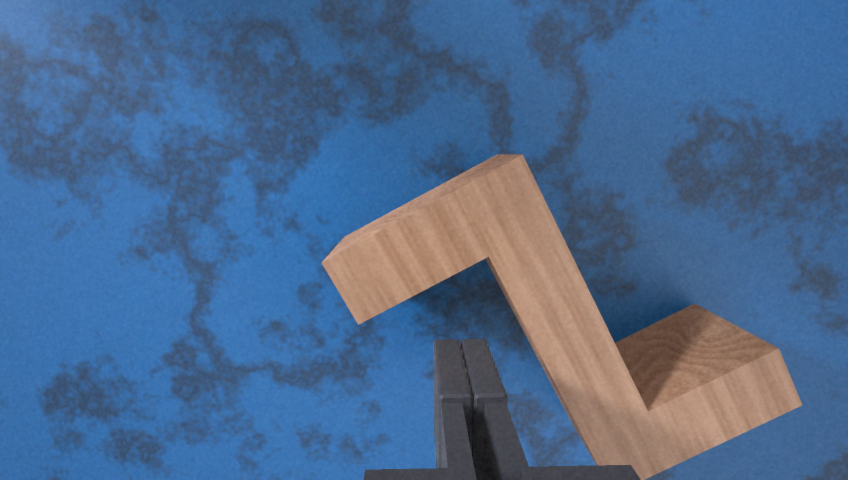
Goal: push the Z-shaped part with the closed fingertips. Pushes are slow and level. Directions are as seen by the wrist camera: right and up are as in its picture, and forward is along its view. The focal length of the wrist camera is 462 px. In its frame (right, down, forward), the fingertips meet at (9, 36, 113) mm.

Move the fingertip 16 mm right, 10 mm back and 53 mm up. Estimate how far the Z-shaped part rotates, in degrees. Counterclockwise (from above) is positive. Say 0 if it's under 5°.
-32
